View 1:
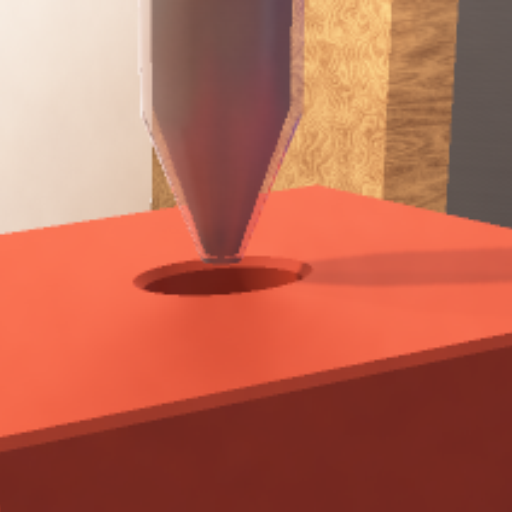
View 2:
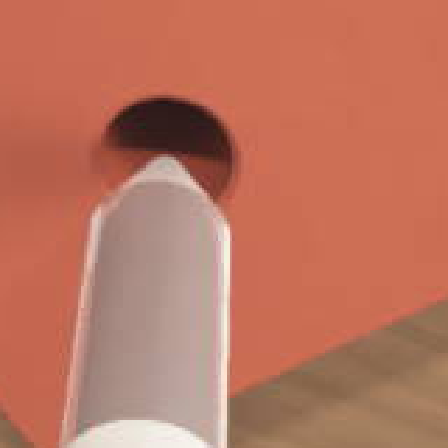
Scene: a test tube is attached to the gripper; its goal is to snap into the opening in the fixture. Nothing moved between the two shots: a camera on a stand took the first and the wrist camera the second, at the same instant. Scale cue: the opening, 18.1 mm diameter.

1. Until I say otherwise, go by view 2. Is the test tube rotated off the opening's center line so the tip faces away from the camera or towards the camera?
towards

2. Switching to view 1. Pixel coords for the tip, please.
(221, 260)

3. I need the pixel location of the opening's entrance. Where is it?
(222, 274)

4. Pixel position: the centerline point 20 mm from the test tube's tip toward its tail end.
(221, 72)

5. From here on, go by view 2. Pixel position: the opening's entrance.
(165, 164)

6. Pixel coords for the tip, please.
(165, 170)

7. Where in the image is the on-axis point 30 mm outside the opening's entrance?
(152, 289)

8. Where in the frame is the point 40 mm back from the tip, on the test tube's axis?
(149, 366)

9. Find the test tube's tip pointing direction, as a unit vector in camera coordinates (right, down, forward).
[-0.02, -0.70, 0.71]

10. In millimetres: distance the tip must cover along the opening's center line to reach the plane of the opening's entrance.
1.6 mm

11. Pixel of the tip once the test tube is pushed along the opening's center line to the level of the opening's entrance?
(165, 164)

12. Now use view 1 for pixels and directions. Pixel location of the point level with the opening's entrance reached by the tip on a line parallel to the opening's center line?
(222, 274)

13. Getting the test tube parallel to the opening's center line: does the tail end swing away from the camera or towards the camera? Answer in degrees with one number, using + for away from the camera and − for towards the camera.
0.0
